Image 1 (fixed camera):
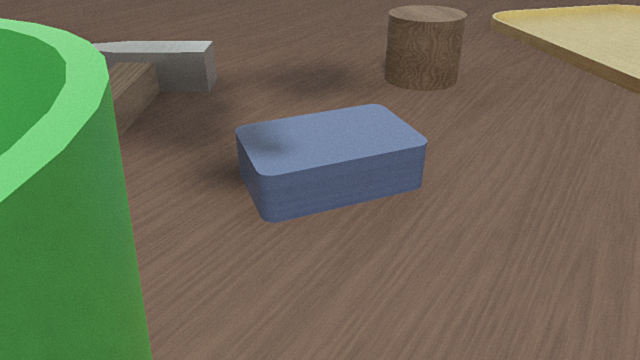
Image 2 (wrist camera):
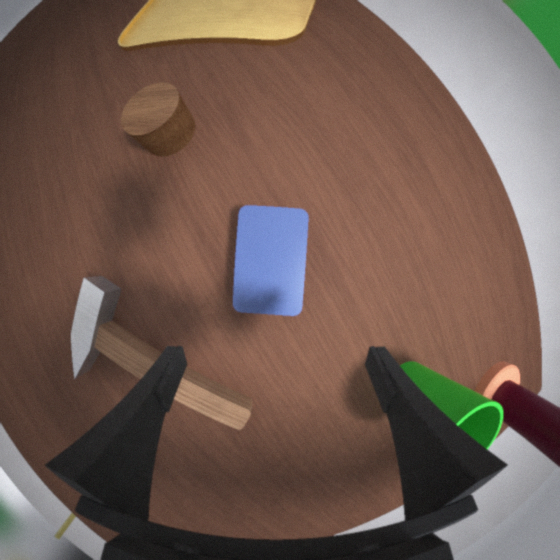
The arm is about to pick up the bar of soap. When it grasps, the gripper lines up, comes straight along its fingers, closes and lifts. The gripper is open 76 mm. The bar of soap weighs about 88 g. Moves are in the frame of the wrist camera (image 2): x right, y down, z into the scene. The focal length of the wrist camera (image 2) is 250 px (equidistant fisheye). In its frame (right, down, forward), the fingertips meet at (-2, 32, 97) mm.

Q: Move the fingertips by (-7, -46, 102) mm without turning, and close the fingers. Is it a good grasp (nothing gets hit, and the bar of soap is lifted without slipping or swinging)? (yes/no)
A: yes
